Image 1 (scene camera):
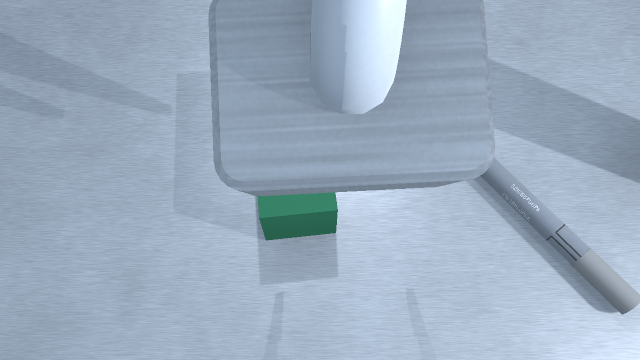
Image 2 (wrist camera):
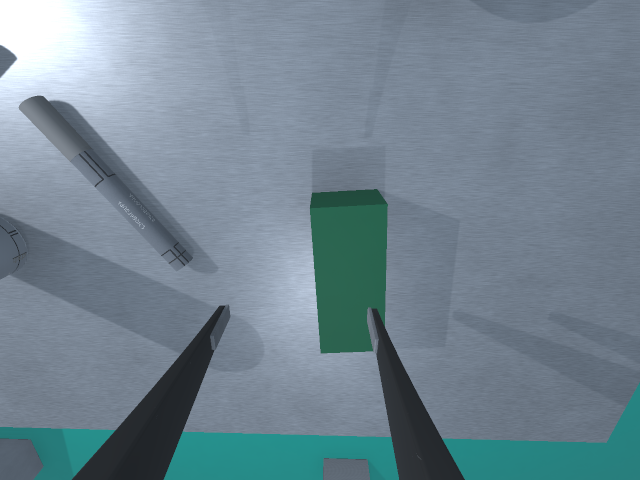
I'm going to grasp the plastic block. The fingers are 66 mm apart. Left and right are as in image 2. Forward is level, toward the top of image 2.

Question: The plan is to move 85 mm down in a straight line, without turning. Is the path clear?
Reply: No.
